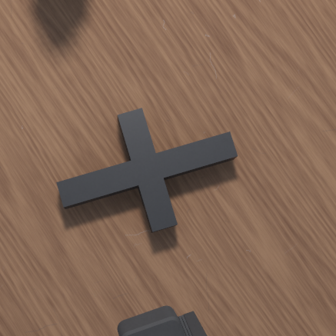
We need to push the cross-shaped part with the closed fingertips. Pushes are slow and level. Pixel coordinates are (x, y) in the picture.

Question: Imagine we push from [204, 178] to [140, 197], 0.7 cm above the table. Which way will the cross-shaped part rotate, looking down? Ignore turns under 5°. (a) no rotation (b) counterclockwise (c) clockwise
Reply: c

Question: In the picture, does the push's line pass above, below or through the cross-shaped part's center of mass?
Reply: Below it

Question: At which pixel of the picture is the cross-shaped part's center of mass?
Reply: [146, 170]
